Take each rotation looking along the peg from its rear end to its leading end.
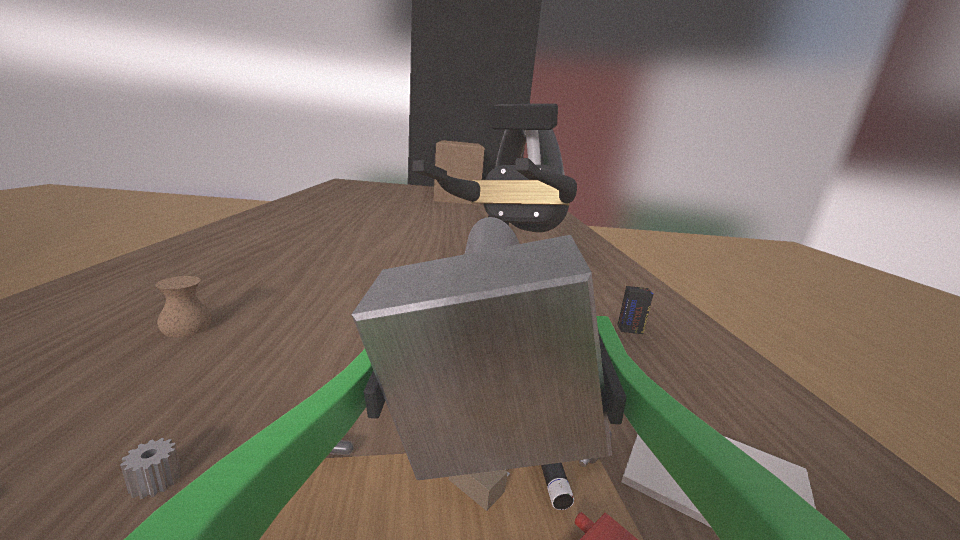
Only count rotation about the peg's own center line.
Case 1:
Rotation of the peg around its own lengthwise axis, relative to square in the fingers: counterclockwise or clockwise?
counterclockwise
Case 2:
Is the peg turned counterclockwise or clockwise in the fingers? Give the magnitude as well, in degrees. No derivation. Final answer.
counterclockwise, 12°
